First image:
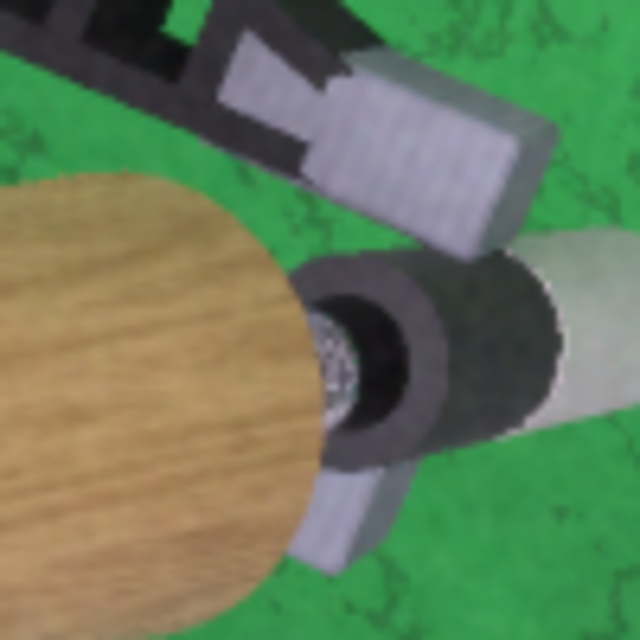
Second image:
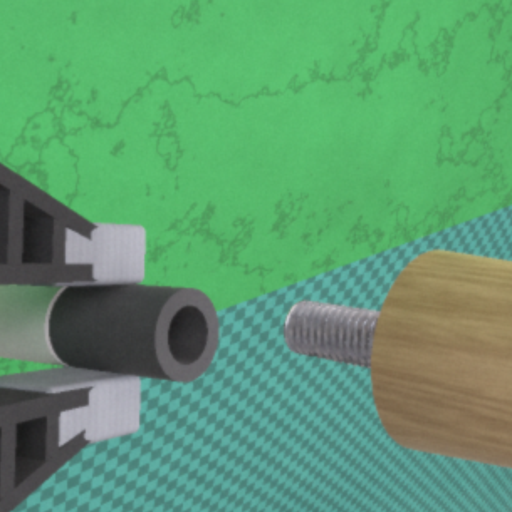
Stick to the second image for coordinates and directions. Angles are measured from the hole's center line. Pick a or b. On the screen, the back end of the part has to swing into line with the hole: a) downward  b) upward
b
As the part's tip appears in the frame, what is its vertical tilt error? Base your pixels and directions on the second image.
Tip tilted up
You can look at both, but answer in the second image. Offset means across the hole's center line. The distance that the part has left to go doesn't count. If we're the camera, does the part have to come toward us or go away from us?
toward us
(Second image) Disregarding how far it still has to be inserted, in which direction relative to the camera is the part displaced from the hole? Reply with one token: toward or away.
away
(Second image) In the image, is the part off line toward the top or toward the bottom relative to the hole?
Toward the top
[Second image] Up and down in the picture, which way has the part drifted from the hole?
Up
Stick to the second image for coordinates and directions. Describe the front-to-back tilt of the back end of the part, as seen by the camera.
Leaning toward the camera
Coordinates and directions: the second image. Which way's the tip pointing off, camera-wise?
Away from the camera.
